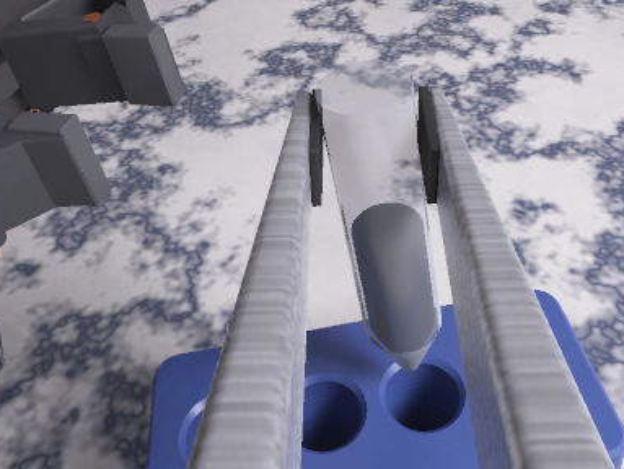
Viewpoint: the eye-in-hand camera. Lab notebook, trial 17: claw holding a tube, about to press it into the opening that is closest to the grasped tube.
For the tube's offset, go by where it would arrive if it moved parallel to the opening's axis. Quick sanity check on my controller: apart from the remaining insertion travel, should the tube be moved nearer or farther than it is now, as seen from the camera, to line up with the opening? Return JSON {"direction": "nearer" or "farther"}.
{"direction": "nearer"}
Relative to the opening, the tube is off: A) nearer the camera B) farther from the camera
B
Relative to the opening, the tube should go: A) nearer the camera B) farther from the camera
A
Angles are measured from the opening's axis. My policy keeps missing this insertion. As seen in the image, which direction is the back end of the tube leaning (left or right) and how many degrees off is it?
Left, 4 degrees
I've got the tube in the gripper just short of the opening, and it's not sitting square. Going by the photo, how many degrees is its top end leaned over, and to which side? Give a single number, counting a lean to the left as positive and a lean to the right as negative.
4°
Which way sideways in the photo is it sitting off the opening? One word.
left
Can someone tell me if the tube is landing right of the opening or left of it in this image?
It's landing left of it.
